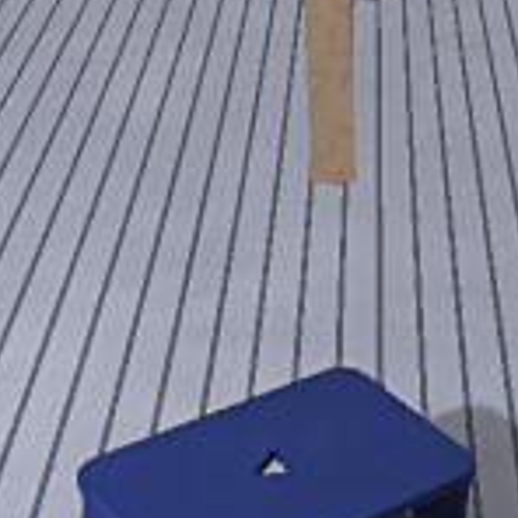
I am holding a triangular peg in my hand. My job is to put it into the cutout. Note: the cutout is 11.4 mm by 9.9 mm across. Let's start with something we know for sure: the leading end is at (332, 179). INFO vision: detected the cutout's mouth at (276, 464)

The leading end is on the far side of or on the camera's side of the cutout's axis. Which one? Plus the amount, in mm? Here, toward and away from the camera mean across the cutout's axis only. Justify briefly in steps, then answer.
Leading end at (332, 179), cutout at (276, 464)
Gap along the axis ≈ 74.6 mm
Pushed straight in, it lands at (326, 455)
Its miss has a component of 8.7 px away from the camera
Scale that way ≈ 2.37 px/mm
Offset = 8.7 / 2.37 = 3.7 mm
=> Far side, 3.7 mm
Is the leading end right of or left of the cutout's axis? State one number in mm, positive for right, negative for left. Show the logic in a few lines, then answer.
Leading end at (332, 179), cutout at (276, 464)
Gap along the axis ≈ 74.6 mm
Pushed straight in, it lands at (326, 455)
Its miss has a component of 49.4 px right
Scale that way ≈ 3.96 px/mm
Offset = 49.4 / 3.96 = 12.5 mm
=> 12.5
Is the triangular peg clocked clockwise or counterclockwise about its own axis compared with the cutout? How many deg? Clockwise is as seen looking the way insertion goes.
Hard to tell from this view: somewhere between 8° clockwise and 28° counterclockwise. I'd look again from closer, or from another side.
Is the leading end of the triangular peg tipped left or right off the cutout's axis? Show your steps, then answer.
Leading end at (332, 179)
30 mm back along its center line: (327, 35)
If it were straight, that would be at (336, 38)
The difference has a component of 8.7 px left
At about 4.94 px/mm, that's 8.7 / 4.94 = 1.8 mm
Its tail end leans asin(1.8 / 30) = 3° that way, so its leading end points right
=> Right
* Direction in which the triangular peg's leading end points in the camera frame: [0.01, 0.80, 0.59]
